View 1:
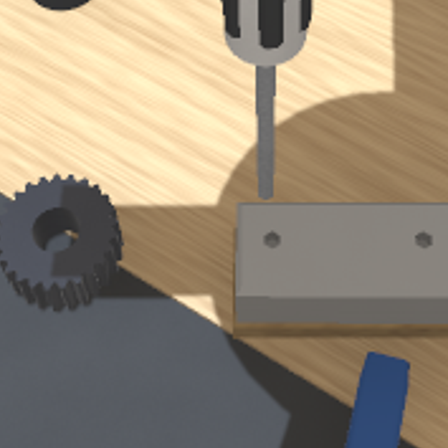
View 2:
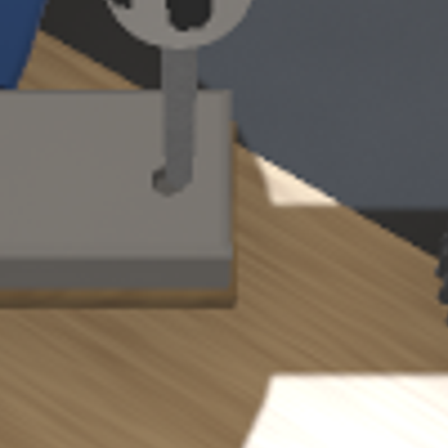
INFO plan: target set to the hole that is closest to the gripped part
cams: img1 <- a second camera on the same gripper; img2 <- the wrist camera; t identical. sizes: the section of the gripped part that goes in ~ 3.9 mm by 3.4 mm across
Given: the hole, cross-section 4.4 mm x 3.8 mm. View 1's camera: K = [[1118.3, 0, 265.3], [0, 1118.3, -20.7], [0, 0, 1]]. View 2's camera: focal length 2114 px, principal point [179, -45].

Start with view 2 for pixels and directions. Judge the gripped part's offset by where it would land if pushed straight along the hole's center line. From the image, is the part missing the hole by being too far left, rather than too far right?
No
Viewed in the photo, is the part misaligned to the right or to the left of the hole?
Right
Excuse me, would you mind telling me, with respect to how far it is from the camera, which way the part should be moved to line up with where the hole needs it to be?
Farther from the camera
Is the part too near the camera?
Yes
